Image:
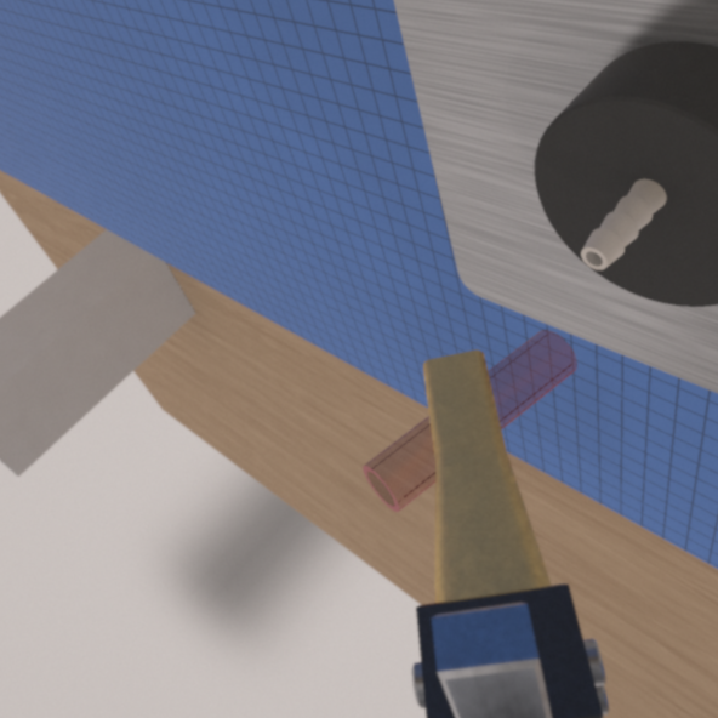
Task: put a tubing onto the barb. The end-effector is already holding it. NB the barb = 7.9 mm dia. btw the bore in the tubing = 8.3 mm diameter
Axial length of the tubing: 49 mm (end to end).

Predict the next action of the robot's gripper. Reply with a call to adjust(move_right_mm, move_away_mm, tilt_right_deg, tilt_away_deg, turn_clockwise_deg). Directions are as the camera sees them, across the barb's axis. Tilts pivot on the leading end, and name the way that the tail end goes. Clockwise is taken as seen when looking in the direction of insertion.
adjust(-6.5, -8.9, 11, 0, 0)
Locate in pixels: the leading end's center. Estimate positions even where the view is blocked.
[557, 350]
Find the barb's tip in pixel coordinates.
[594, 258]
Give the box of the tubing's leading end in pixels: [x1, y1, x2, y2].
[538, 329, 578, 372]
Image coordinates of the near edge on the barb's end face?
[599, 251]
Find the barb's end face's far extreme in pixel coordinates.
[588, 265]
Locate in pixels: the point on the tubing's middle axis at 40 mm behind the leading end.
[416, 461]
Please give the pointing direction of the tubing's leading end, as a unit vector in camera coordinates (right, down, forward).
[0.79, -0.55, 0.29]
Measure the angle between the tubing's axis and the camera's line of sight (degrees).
60 degrees
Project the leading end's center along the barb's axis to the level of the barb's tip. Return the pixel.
[602, 296]
